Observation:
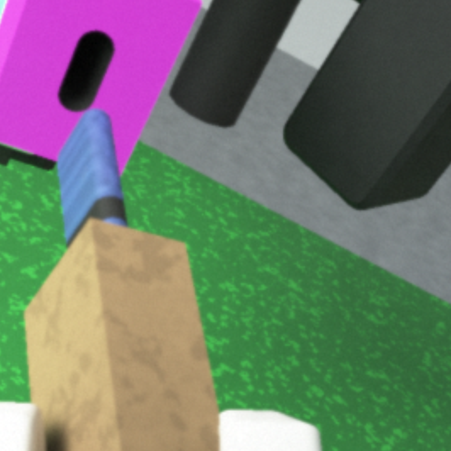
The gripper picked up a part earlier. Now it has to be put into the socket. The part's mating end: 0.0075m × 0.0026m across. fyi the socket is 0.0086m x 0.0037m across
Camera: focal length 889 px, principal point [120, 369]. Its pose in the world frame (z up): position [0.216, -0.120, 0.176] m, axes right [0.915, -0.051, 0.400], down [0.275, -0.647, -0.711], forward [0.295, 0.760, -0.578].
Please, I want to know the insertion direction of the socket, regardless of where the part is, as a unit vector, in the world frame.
[-0.04, 1.00, 0.05]

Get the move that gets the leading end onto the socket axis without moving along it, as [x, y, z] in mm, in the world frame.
[0.0, -0.1, 1.7]

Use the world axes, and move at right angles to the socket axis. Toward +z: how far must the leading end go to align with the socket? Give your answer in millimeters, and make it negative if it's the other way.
2

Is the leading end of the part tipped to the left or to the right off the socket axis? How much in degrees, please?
left, 2 deg
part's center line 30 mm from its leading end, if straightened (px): [100, 371]

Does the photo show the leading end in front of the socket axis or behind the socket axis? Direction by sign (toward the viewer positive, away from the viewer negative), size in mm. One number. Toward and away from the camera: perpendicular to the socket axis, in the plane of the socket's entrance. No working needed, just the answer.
-2

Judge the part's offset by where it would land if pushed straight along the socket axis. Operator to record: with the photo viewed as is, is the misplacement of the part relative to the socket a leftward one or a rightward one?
Leftward

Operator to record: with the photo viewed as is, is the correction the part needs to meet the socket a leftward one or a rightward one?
Rightward
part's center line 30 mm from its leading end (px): [122, 436]

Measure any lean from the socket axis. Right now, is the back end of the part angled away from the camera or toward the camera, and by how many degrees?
Away from the camera, 15 degrees

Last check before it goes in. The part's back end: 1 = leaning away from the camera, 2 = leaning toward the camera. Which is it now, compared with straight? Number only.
1
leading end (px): [83, 138]
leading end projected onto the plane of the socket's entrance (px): [79, 88]
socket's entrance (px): [85, 72]
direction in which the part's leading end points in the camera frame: [-0.12, -0.85, 0.52]

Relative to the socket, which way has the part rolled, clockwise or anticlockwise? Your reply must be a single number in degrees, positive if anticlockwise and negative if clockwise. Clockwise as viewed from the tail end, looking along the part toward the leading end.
-4

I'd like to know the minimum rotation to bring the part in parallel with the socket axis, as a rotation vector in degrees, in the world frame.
[-12, 0, -9]
